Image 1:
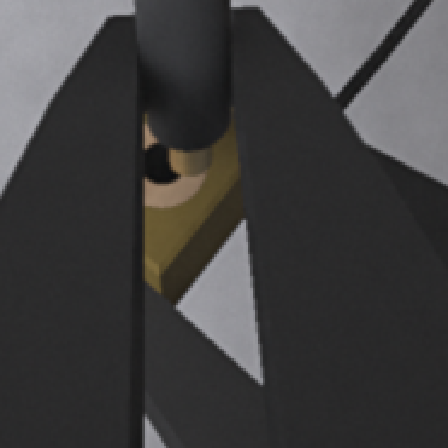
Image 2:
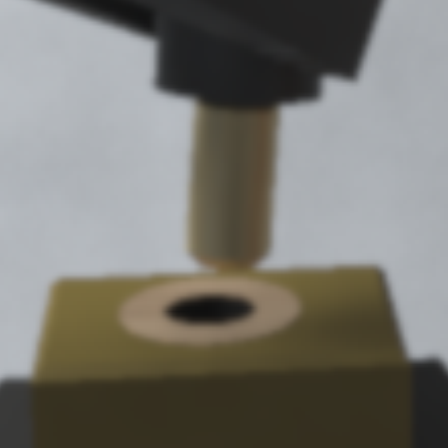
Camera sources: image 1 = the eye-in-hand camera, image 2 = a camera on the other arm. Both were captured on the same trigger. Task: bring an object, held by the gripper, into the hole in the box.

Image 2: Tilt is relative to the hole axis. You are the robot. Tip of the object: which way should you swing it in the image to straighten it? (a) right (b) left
a
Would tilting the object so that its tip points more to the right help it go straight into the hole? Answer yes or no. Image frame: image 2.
yes
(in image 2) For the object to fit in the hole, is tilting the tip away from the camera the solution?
Yes
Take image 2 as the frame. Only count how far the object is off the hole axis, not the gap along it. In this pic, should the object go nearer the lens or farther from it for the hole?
Farther
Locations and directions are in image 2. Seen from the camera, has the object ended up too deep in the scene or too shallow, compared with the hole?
Too shallow
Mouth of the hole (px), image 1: (163, 162)
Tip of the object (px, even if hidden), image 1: (191, 160)
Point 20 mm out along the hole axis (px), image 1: (157, 95)
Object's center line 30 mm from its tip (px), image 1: (183, 16)
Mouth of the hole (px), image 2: (210, 310)
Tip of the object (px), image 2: (227, 263)
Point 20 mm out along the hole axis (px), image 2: (199, 11)
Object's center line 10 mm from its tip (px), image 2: (237, 107)
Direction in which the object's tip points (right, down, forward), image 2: [-0.07, 0.99, 0.12]
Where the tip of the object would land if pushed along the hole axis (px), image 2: (229, 331)
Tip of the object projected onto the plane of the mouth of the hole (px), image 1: (192, 174)
